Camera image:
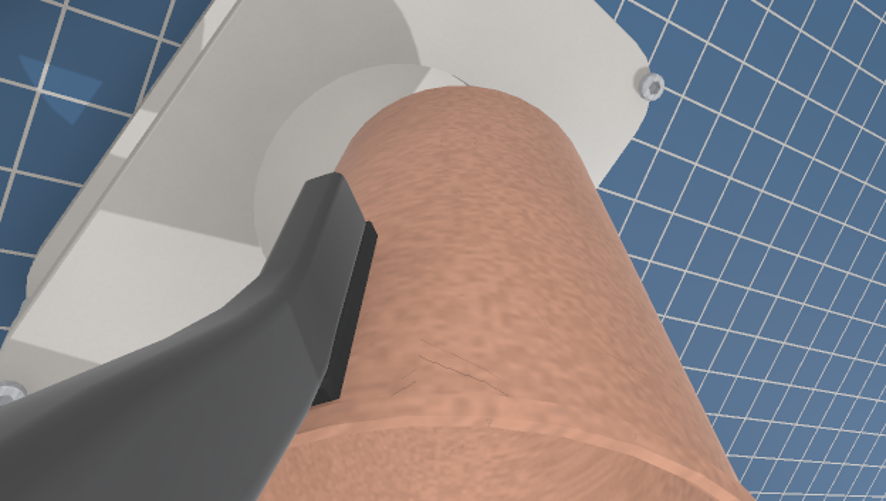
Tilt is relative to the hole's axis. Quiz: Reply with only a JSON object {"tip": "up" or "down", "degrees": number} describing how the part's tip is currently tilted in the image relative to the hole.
{"tip": "up", "degrees": 6}

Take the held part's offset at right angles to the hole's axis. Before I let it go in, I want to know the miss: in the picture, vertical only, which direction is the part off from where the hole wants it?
Up

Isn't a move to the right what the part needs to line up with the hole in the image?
No

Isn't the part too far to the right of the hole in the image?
Yes

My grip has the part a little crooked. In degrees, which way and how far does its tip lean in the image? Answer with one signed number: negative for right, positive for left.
-24°

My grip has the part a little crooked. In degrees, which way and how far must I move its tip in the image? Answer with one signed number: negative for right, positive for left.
24°

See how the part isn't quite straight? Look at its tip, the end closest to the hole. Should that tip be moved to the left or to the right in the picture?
Left
